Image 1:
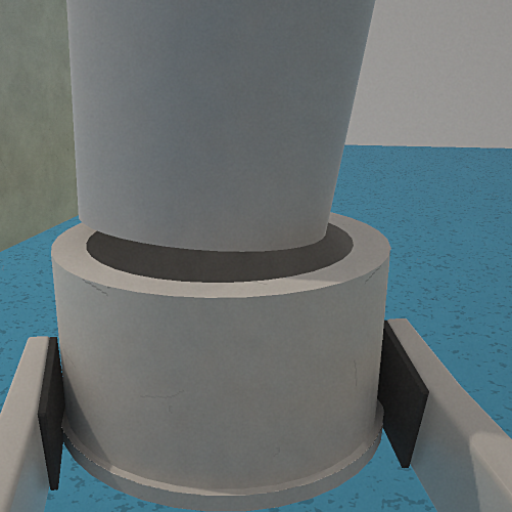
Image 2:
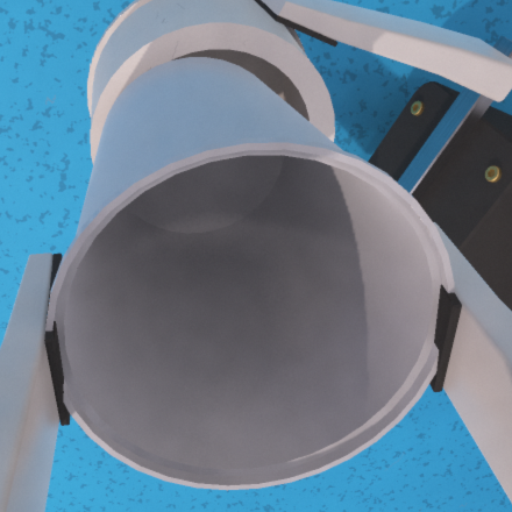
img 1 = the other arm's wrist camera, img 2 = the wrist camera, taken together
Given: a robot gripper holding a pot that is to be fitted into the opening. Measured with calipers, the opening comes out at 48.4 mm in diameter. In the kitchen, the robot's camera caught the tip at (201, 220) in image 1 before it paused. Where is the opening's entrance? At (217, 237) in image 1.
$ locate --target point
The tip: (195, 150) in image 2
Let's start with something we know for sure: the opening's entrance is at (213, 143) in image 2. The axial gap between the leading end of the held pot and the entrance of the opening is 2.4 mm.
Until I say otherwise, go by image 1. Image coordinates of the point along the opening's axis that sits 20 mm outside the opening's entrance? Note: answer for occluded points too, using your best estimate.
(217, 127)
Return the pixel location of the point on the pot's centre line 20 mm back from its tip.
(209, 111)
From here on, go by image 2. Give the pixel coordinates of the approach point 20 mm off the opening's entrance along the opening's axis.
(225, 182)
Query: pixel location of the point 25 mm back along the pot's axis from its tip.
(208, 191)
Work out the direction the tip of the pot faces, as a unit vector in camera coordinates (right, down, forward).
[-0.08, -0.41, 0.91]
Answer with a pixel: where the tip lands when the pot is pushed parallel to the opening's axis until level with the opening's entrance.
(194, 146)
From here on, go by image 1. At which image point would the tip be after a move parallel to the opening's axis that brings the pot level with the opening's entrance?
(201, 232)
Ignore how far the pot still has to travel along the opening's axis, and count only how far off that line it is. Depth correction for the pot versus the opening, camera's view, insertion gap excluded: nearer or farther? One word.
nearer
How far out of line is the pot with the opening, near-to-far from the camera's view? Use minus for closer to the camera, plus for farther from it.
+4 mm
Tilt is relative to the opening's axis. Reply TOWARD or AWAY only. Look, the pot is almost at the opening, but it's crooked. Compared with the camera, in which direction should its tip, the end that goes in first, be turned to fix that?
AWAY
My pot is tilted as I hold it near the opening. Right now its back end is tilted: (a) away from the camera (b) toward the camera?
a
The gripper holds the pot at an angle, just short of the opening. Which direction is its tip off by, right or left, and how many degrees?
Left, 5 degrees
